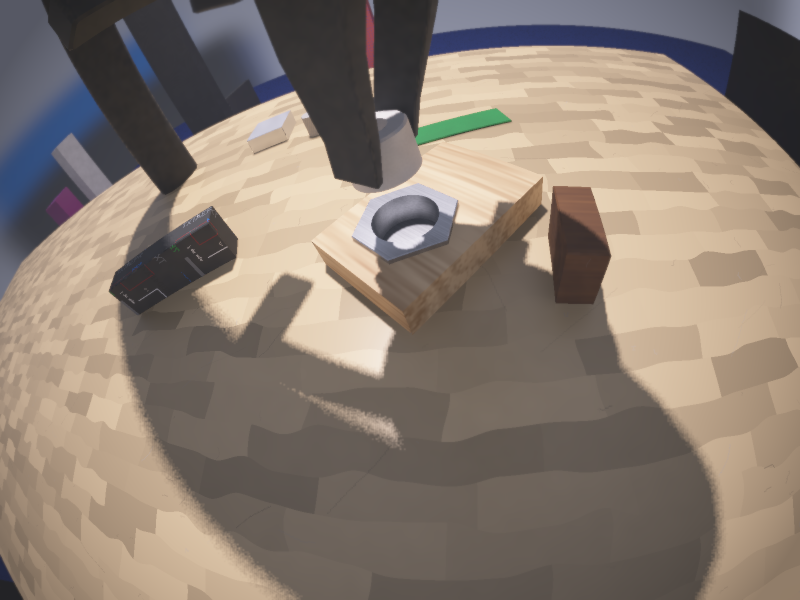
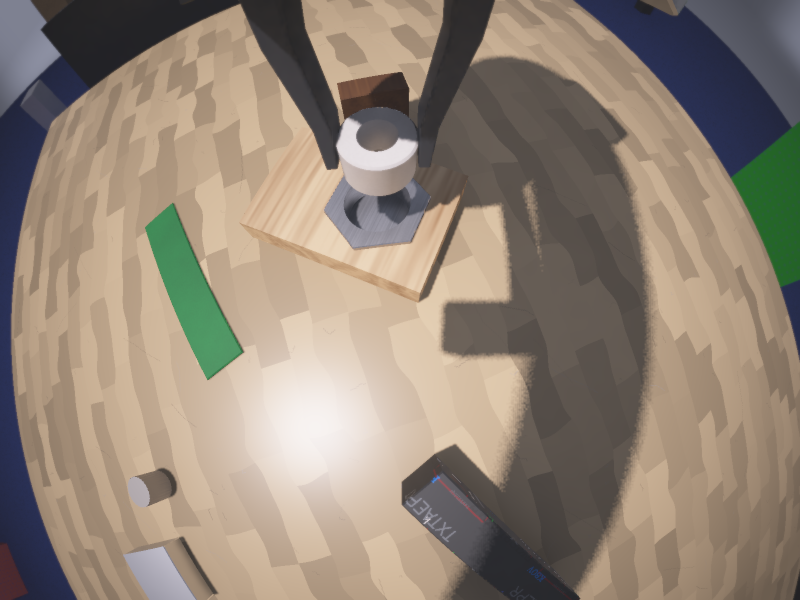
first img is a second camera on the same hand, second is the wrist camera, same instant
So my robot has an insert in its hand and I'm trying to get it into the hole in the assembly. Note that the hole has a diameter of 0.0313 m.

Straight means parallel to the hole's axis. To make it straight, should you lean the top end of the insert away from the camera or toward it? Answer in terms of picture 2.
away
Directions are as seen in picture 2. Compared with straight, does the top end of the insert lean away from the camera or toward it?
toward
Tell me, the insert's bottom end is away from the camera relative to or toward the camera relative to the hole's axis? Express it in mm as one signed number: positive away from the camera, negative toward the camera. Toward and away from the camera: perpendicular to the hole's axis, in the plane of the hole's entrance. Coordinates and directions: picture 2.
+0.3
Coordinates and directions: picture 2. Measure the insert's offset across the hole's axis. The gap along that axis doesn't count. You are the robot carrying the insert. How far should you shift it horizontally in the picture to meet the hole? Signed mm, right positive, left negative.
-2.8 mm
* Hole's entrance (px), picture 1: [404, 216]
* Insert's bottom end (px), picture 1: [386, 169]
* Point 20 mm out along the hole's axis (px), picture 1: [393, 181]
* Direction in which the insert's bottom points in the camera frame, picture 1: [0.32, 0.53, 0.79]
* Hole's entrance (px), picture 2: [376, 201]
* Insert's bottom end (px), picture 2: [379, 164]
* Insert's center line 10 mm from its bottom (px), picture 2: [378, 149]
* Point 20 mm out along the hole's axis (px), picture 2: [373, 177]
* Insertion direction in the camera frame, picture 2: [0.01, 0.23, 0.97]
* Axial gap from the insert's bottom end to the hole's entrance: 28.1 mm
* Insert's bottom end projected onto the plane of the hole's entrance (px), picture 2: [382, 200]
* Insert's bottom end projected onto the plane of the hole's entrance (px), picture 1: [403, 221]
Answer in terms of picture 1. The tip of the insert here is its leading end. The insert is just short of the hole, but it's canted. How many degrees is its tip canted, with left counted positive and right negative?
-4.5°
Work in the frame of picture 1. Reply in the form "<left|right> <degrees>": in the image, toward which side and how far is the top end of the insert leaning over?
left 4.5
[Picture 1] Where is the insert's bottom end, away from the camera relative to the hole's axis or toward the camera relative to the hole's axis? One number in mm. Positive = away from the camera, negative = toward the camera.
-2.6
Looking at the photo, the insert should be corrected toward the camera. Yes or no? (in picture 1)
No
